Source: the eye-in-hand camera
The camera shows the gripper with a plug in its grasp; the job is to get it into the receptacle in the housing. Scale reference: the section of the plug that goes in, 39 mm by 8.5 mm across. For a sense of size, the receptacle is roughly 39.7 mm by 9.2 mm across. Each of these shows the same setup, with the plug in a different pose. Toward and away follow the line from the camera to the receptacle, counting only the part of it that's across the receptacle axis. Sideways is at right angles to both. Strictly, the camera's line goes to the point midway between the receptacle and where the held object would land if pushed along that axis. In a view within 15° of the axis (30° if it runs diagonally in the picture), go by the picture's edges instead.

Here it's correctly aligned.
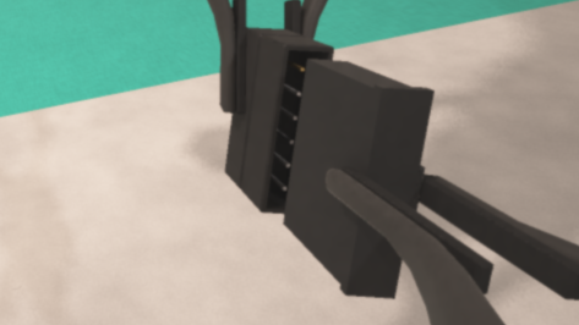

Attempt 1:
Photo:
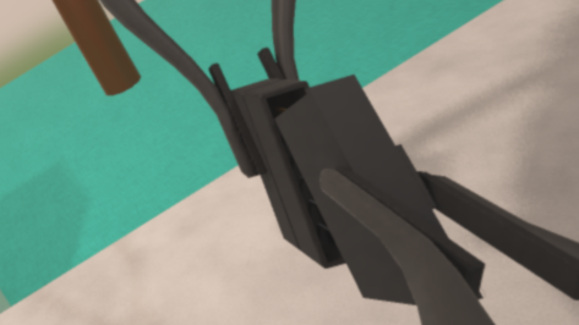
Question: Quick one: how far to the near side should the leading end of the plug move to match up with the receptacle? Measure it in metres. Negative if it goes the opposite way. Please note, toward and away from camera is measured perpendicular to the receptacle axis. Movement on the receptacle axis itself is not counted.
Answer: 0.002

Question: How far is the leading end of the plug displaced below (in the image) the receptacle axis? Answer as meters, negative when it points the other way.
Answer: 0.003

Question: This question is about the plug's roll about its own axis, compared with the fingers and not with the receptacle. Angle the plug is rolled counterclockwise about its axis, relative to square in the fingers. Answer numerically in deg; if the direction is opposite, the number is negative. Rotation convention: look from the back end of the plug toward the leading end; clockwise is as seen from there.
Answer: 18

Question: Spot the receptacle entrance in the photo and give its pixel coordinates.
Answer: (315, 173)

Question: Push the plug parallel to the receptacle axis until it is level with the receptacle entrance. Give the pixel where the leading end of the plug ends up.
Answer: (318, 189)

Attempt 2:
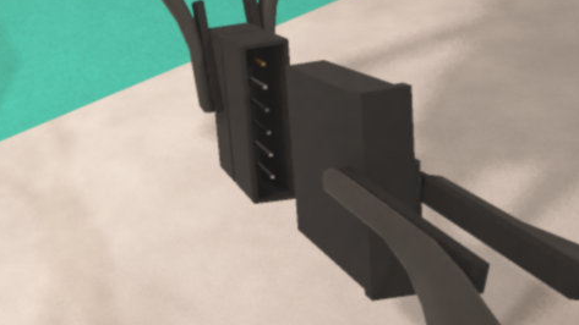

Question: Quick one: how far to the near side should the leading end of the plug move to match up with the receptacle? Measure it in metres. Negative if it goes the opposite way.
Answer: 0.002

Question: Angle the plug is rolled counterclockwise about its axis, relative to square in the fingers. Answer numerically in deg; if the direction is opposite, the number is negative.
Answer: 11

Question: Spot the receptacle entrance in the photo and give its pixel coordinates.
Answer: (270, 123)

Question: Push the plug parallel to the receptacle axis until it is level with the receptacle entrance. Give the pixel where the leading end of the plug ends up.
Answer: (280, 125)

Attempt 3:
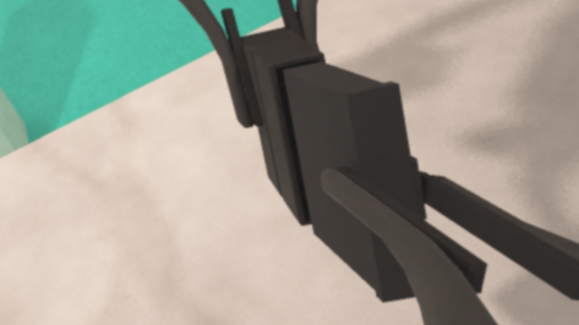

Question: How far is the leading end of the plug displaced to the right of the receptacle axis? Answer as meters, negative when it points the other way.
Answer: 0.000

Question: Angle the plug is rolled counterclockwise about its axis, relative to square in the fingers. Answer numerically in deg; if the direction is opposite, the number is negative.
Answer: 16

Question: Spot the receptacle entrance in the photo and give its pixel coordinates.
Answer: (312, 143)

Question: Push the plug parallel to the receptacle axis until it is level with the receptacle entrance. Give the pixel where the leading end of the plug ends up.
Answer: (312, 143)

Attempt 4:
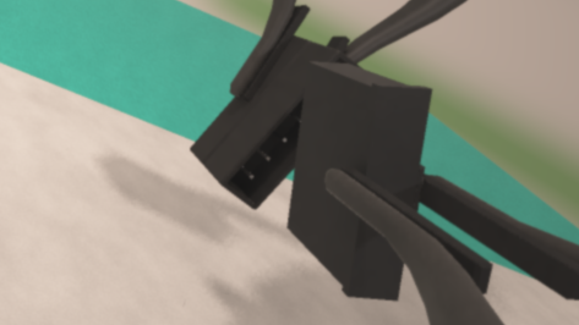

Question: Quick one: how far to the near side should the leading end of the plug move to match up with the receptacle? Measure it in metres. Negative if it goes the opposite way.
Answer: 0.000

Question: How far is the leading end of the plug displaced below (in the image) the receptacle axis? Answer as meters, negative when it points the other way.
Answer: 0.000

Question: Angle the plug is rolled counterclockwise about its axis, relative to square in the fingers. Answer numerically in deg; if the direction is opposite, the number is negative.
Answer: 0

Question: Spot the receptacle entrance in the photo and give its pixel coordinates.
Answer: (296, 132)

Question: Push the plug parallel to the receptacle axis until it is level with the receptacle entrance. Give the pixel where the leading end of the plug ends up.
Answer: (295, 133)
